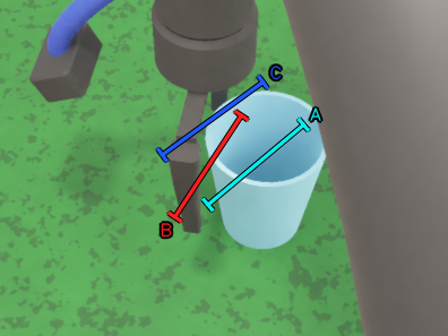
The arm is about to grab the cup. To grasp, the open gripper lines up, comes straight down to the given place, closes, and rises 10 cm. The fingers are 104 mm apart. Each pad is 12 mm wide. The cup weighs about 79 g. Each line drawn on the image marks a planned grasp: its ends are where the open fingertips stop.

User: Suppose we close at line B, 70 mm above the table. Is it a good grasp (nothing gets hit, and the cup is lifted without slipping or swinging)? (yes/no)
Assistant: no
